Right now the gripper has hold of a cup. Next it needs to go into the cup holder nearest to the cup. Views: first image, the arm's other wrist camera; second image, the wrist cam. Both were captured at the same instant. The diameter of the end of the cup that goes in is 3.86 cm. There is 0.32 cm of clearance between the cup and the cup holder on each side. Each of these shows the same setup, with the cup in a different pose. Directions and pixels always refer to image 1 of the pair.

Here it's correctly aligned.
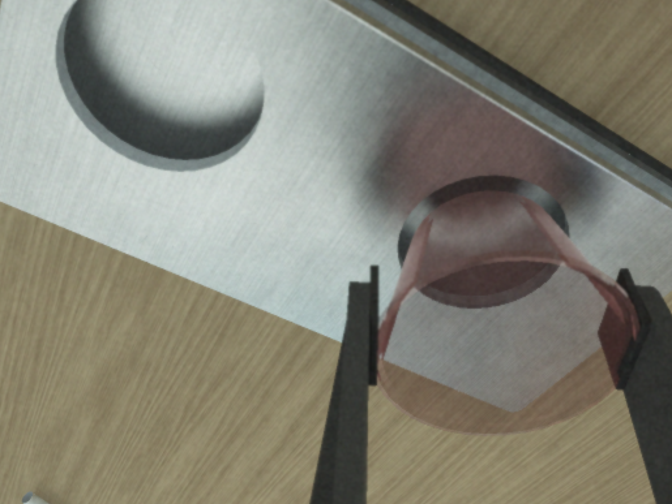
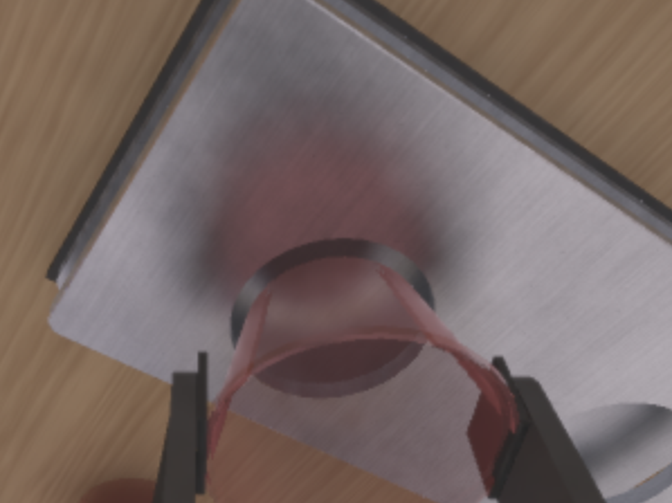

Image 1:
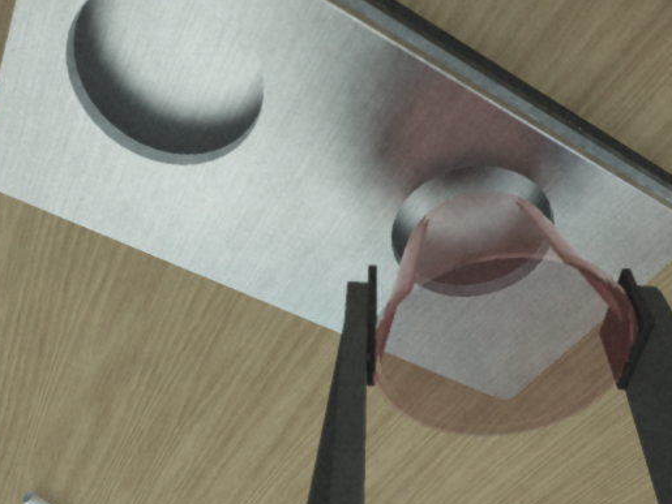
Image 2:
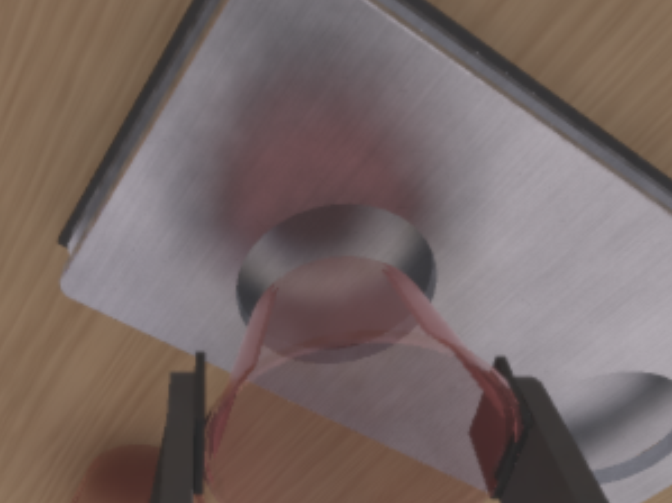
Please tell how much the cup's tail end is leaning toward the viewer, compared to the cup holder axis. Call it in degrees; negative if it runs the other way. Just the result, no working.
0.0

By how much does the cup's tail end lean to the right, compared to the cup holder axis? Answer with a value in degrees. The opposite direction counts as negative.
0.0

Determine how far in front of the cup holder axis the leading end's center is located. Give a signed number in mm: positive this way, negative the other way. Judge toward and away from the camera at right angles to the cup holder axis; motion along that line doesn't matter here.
2.4
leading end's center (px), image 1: (478, 253)
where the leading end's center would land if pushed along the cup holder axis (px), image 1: (473, 229)
